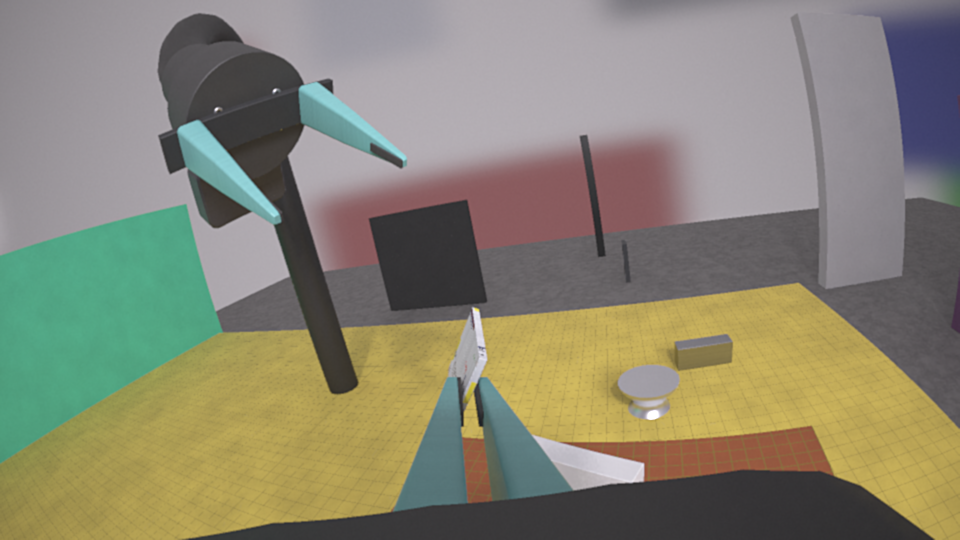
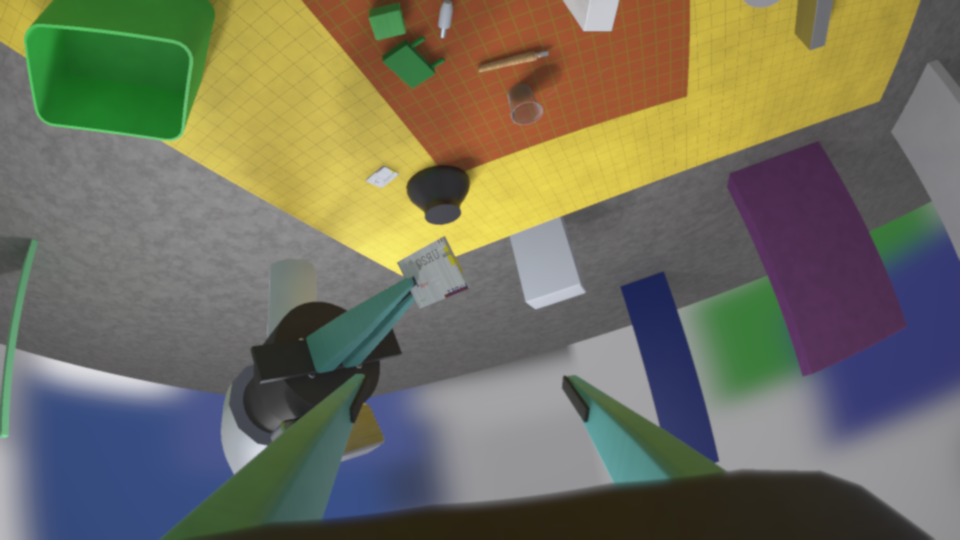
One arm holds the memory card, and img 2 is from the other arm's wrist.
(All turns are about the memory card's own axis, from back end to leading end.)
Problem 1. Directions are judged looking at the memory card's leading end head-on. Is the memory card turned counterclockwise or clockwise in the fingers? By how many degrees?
Counterclockwise, 18°
